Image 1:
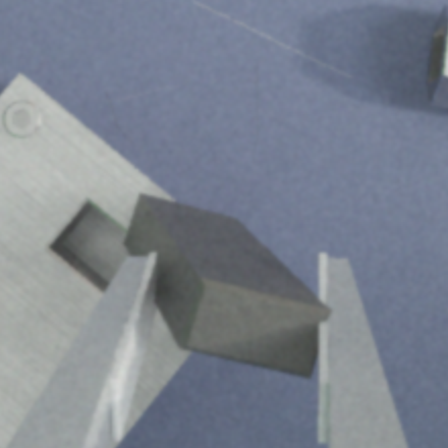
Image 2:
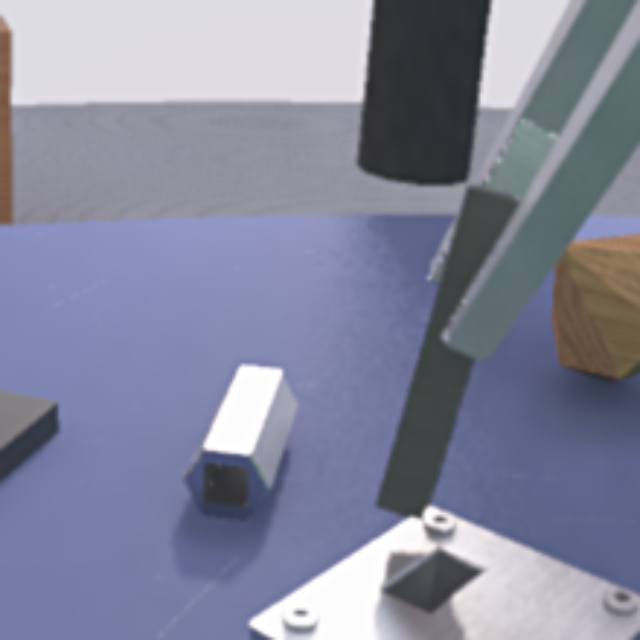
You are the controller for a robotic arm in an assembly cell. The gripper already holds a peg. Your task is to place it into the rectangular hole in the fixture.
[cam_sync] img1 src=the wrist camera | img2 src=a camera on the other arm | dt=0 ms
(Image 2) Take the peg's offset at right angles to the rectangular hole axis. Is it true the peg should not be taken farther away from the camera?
Yes
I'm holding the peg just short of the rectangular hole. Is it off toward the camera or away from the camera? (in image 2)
It's off away from the camera.
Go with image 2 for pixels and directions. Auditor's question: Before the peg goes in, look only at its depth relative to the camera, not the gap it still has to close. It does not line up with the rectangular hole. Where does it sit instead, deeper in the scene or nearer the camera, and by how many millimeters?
Deeper in the scene, 10.7 mm
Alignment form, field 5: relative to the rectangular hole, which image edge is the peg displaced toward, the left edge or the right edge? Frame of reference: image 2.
Left edge
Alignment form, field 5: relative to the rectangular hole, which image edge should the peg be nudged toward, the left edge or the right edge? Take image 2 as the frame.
Right edge
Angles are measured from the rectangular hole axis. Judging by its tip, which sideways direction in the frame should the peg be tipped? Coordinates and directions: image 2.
Right
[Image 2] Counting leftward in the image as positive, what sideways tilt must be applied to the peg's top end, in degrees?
9°
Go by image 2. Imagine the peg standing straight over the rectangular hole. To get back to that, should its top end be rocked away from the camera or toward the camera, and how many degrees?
Toward the camera, 12 degrees.
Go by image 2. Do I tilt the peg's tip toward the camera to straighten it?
No.
